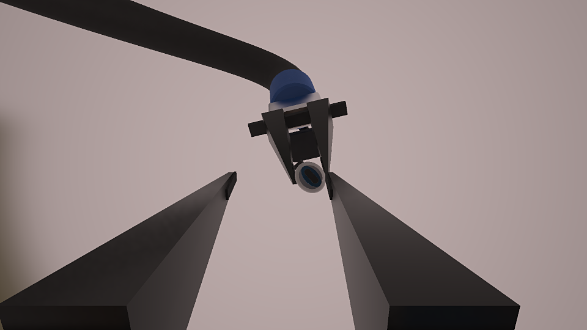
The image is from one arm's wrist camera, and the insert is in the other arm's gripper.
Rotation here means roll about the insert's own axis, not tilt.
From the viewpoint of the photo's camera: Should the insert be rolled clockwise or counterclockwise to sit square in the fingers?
Clockwise
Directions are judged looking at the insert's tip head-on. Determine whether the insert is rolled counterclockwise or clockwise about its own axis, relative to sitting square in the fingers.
Counterclockwise
